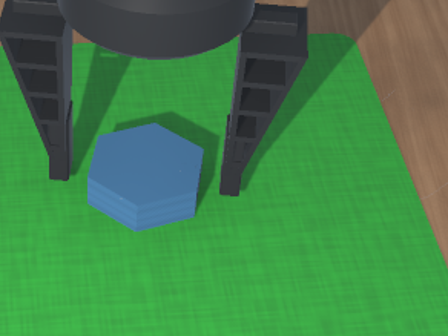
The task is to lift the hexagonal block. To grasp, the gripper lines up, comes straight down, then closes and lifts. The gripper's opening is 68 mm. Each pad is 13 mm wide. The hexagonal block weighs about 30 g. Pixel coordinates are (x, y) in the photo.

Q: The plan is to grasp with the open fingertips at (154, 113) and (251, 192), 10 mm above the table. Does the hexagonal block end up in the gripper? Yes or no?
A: No
